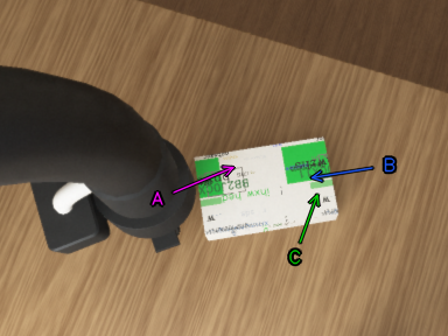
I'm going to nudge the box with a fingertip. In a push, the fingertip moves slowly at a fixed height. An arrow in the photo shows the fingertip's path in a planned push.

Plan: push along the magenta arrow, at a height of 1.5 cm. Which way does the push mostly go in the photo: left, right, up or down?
right

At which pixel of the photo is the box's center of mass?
(266, 188)

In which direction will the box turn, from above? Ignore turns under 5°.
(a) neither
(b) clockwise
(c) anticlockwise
b
